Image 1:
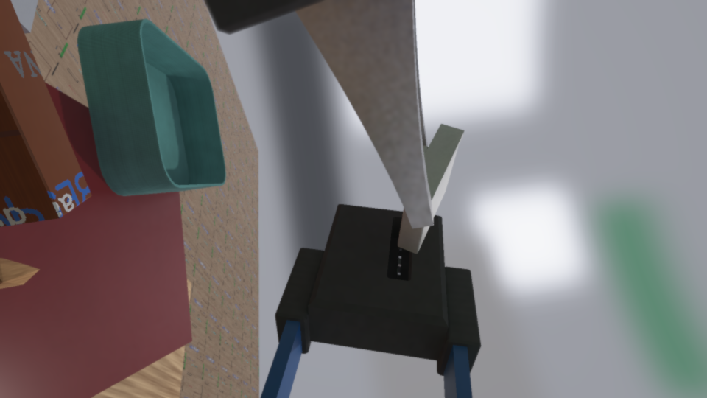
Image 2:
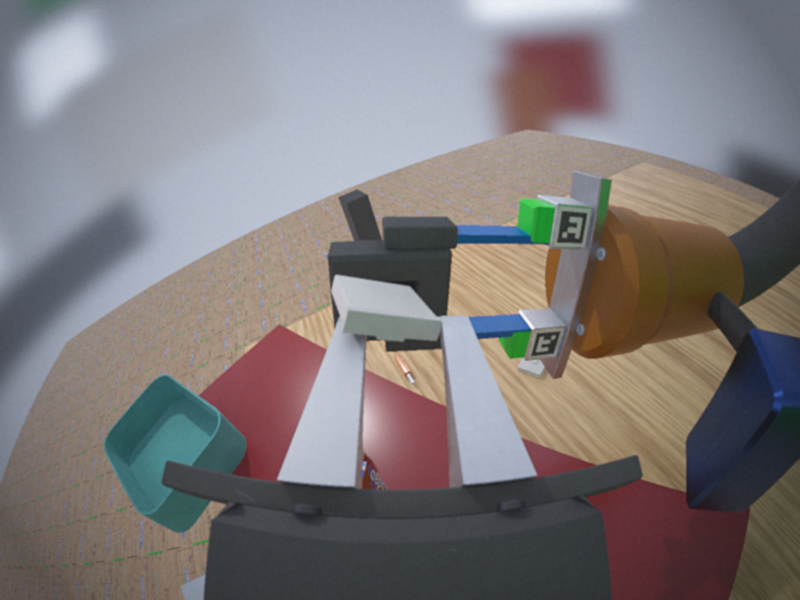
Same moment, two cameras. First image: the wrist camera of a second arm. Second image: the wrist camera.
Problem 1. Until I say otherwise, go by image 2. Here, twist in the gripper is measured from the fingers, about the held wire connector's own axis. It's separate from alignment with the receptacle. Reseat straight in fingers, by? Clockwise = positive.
-17.5°
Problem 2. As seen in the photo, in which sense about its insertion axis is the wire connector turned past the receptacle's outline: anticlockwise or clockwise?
clockwise
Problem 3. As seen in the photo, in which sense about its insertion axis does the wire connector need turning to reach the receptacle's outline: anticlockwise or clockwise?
anticlockwise
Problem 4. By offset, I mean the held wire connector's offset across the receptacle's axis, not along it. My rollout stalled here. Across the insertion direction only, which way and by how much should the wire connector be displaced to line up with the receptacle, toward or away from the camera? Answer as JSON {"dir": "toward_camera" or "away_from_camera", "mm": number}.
{"dir": "away_from_camera", "mm": 5}
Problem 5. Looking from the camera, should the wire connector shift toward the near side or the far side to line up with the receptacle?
Far side
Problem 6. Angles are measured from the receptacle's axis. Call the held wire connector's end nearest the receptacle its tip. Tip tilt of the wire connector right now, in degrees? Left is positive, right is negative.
+12.8°
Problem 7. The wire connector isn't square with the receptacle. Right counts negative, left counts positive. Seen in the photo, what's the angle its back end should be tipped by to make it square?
12.8°
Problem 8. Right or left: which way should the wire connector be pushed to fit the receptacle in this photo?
It should be pushed to the right.
